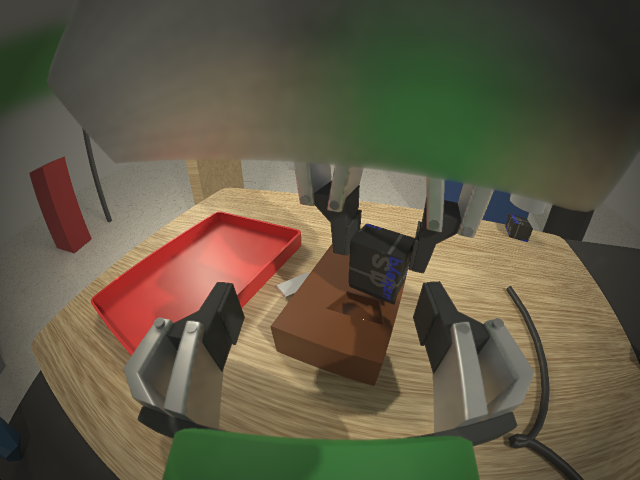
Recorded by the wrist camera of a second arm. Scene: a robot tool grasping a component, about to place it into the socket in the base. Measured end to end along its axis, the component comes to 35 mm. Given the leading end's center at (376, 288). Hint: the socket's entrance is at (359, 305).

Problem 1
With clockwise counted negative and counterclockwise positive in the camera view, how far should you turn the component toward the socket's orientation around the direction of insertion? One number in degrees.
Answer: +10°

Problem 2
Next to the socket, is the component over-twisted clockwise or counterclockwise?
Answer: clockwise

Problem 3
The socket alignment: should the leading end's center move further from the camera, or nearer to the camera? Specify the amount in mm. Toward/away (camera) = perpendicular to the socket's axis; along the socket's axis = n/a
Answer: 10.2 mm nearer

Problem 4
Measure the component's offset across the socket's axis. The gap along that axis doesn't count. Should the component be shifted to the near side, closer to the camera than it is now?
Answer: Yes

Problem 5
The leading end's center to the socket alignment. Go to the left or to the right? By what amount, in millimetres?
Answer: 8.6 mm left

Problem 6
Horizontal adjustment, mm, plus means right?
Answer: -8.6 mm

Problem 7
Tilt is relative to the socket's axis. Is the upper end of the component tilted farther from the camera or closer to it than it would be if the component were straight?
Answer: closer

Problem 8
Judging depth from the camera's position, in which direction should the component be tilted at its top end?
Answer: Away from the camera's position

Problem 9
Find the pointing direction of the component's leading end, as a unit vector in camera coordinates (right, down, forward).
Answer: [0.02, 0.82, 0.57]

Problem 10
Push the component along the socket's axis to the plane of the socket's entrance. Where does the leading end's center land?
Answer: (375, 295)

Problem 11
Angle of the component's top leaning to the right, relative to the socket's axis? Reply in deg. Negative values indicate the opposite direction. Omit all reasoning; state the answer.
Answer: 0
